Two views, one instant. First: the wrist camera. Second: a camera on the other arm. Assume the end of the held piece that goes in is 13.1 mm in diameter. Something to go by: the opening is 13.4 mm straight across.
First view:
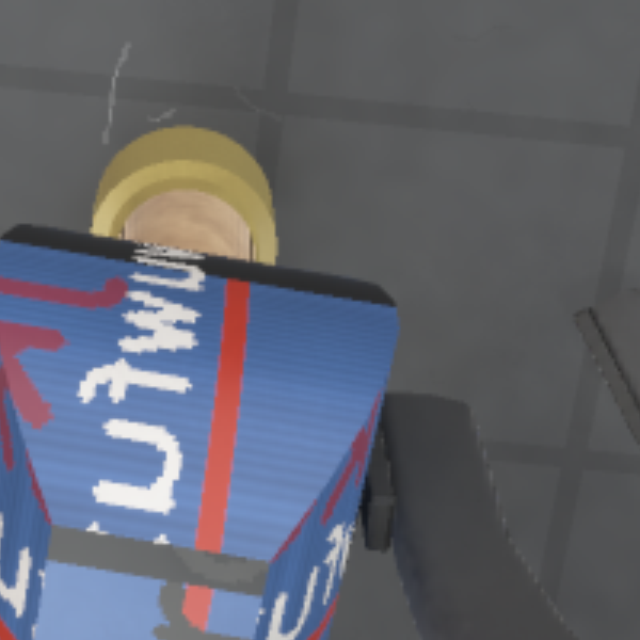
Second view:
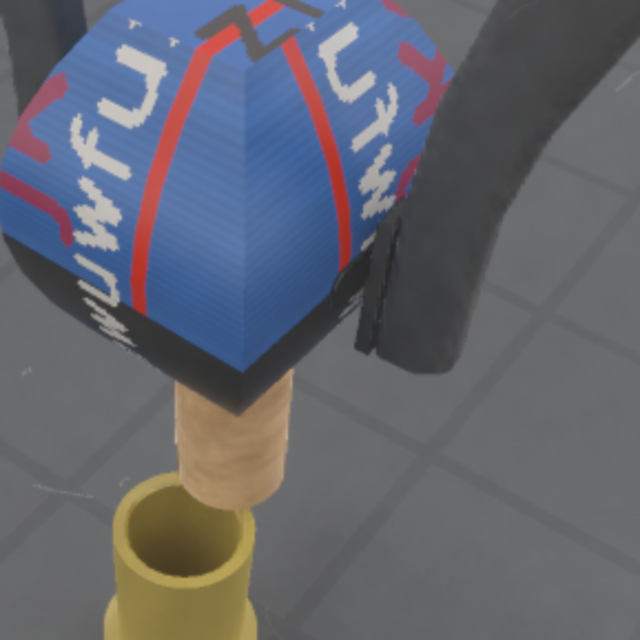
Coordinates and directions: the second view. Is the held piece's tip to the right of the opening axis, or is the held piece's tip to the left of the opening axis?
Right

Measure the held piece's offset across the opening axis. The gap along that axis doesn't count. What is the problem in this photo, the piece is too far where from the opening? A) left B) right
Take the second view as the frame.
B

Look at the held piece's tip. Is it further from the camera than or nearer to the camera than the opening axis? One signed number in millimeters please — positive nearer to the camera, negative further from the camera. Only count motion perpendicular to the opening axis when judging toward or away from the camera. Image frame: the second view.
-8.9

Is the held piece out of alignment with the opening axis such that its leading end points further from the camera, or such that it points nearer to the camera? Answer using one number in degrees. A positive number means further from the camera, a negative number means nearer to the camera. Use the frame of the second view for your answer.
0

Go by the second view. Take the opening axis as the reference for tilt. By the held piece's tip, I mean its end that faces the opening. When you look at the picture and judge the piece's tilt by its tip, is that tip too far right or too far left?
The tip is too far right.

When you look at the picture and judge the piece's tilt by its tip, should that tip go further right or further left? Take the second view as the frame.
The tip should go further left.
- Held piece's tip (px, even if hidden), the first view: (186, 250)
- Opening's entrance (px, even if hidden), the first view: (181, 344)
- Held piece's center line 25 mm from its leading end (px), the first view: (171, 381)
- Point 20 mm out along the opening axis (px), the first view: (179, 453)
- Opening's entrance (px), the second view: (184, 527)
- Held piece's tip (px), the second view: (231, 469)
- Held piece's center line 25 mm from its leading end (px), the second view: (234, 314)
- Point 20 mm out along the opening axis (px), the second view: (188, 413)
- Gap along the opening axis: 0.4 mm
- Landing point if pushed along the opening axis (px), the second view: (230, 471)
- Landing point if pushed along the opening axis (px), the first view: (186, 248)

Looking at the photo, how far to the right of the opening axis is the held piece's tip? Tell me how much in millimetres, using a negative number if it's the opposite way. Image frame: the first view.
0.3

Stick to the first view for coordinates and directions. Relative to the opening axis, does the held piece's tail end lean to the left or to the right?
Left

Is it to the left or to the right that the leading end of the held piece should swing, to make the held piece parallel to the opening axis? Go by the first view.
Left
